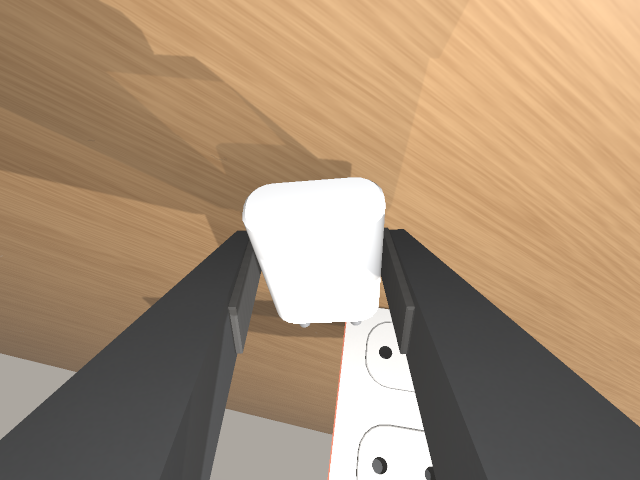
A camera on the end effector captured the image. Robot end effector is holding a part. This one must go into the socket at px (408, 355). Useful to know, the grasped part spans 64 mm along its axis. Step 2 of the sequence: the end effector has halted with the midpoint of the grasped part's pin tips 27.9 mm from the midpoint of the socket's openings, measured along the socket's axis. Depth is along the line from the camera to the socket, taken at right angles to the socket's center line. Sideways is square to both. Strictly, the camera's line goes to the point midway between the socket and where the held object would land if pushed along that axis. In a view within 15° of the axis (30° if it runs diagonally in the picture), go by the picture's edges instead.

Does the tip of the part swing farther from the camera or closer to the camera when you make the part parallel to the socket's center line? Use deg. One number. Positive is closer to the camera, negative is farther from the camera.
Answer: -4
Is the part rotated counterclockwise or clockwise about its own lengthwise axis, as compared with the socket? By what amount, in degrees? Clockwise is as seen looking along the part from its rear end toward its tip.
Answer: Counterclockwise, 9°
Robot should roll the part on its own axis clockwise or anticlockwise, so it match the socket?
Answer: clockwise
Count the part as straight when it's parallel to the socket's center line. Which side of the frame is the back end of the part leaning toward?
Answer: Left
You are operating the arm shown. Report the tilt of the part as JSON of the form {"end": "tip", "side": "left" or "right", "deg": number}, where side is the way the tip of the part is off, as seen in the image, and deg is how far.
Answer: {"end": "tip", "side": "right", "deg": 5}
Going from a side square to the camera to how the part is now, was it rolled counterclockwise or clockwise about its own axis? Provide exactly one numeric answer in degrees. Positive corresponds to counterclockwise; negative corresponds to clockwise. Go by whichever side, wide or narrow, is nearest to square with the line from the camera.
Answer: -7
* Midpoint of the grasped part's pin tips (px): [330, 321]
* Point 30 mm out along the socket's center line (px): [422, 332]
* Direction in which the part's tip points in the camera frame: [0.12, 0.61, 0.78]
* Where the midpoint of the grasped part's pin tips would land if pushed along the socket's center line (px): [330, 344]
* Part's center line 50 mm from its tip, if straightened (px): [329, 254]
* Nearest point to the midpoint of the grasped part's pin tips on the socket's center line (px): [421, 334]
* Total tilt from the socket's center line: 7°
